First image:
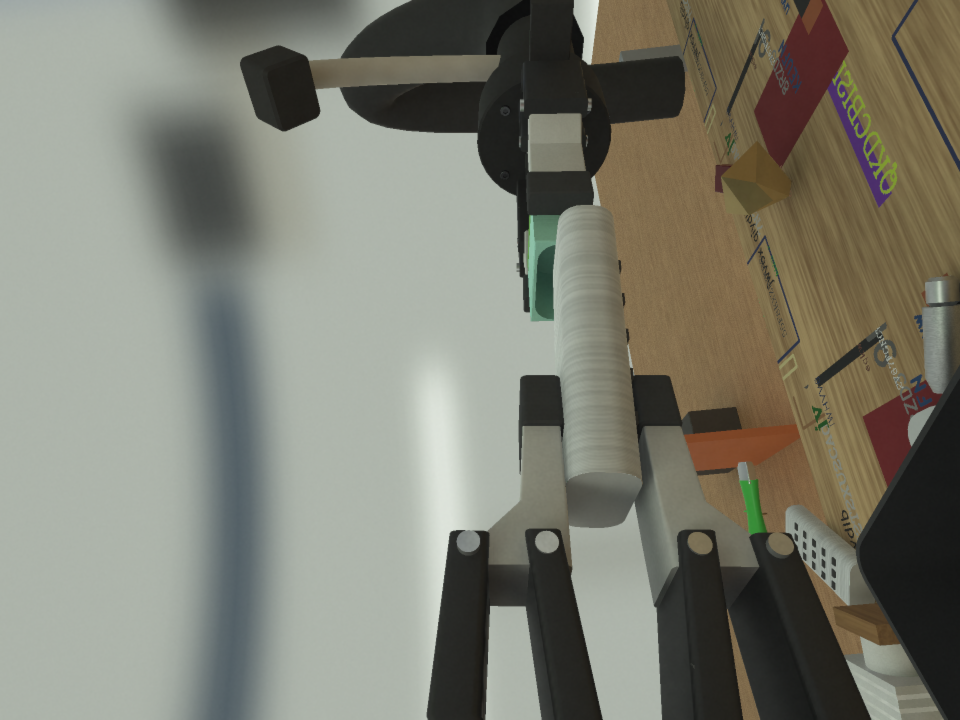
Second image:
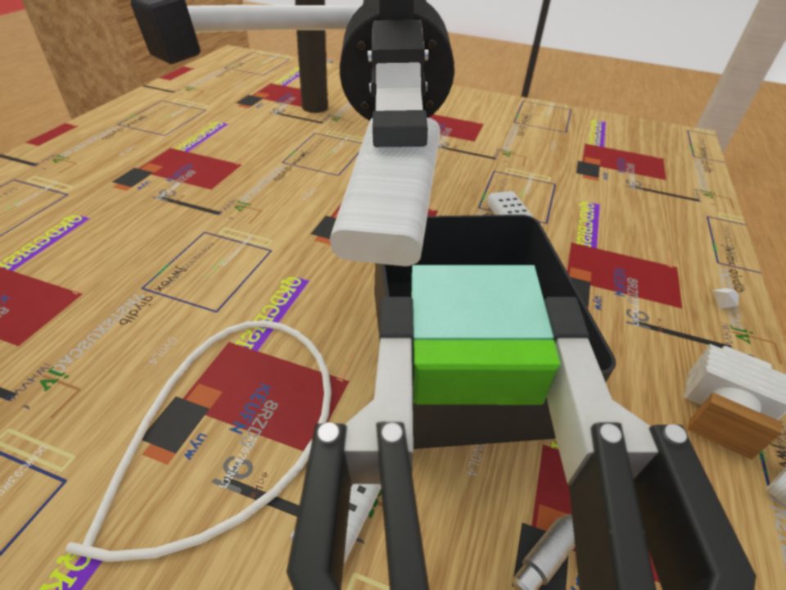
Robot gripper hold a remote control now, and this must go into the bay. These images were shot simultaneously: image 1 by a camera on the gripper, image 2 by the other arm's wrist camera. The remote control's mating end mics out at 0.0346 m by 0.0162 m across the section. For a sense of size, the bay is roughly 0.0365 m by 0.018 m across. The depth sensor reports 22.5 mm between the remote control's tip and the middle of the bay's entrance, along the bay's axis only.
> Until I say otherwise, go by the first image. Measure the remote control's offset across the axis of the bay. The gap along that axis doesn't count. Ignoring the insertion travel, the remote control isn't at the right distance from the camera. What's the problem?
It's too close to the camera.
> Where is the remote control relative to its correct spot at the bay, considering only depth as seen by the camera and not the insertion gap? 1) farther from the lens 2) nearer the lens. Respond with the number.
2
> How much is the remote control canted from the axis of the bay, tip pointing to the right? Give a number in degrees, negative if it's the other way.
3
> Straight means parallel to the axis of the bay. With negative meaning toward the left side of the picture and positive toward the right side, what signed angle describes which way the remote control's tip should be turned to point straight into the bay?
-3°
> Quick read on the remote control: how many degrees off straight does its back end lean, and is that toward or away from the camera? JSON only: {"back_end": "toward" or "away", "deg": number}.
{"back_end": "away", "deg": 7}
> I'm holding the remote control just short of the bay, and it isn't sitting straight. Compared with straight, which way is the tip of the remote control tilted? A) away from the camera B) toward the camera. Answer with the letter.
B
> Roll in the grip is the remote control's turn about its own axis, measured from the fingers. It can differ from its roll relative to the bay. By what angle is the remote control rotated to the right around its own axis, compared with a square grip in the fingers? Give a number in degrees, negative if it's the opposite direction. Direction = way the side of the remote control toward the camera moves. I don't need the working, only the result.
0
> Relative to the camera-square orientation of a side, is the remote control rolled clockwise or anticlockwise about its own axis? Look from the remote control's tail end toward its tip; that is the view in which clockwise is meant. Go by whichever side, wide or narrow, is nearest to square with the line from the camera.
clockwise
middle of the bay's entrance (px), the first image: [560, 284]
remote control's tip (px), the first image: [581, 248]
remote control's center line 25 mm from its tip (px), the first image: [585, 311]
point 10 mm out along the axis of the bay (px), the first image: [562, 302]
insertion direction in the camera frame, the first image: [0.02, -0.74, 0.67]
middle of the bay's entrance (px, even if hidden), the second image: [469, 286]
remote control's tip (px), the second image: [375, 248]
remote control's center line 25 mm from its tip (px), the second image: [385, 206]
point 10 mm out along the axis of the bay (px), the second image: [467, 266]
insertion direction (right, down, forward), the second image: [-0.01, 0.74, -0.67]
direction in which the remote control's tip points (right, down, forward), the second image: [-0.15, 0.75, -0.64]
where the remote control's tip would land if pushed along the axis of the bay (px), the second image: [372, 292]
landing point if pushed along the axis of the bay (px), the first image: [575, 207]
